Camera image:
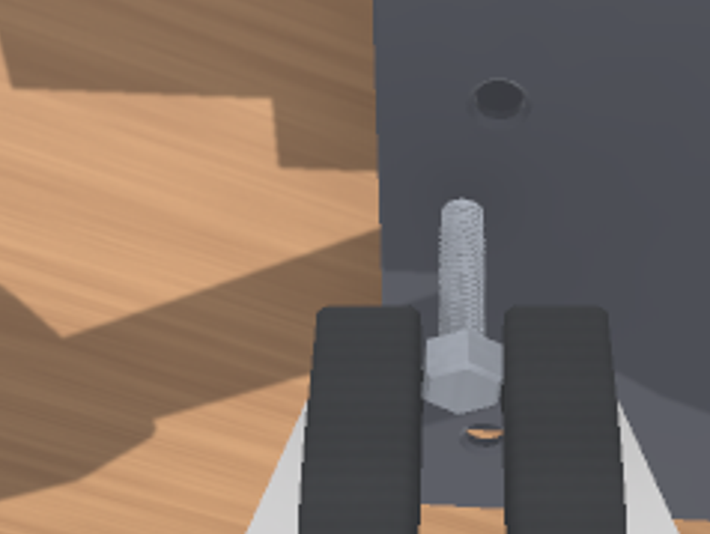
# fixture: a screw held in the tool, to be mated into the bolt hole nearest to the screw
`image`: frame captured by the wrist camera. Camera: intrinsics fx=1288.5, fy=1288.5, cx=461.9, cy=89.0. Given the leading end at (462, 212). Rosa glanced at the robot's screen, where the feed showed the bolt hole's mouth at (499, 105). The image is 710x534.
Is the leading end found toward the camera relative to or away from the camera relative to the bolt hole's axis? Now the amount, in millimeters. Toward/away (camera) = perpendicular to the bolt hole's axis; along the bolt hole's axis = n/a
Away, 11.7 mm
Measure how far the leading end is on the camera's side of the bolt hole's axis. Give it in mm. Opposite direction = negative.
-11.7
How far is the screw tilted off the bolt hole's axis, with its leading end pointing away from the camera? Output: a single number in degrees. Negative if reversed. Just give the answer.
-4
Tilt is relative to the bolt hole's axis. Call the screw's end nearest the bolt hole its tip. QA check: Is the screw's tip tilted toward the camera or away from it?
The tip is tilted 4° toward the camera.
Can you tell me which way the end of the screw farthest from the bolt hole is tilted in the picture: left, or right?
Right
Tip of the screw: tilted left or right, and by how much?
Left by 3°
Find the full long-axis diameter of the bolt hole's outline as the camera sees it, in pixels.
50 px
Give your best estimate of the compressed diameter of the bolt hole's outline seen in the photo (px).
39 px
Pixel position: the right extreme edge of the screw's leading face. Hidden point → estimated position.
(483, 213)
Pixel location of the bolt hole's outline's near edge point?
(500, 85)
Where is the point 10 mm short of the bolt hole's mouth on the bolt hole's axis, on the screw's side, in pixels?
(494, 182)
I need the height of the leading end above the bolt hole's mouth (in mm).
1.6 mm
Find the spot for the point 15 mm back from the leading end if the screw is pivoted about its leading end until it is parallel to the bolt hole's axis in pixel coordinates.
(452, 337)
